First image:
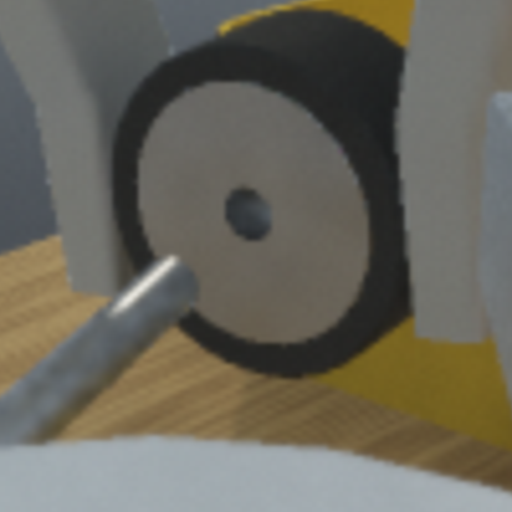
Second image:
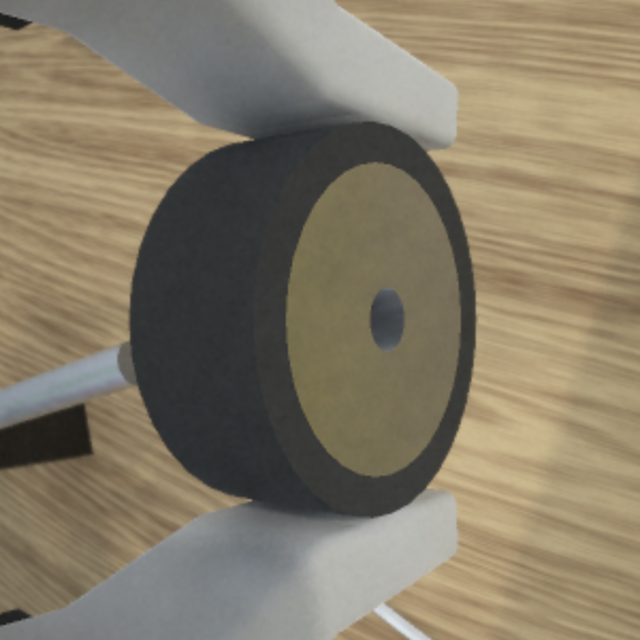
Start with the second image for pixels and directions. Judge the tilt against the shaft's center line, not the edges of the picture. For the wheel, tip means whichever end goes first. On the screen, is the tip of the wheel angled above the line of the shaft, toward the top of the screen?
Yes
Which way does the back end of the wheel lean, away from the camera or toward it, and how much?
Toward the camera, 3.9 degrees.
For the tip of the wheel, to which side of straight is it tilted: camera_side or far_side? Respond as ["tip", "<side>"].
["tip", "far_side"]
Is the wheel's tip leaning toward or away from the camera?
It's leaning away from the camera.
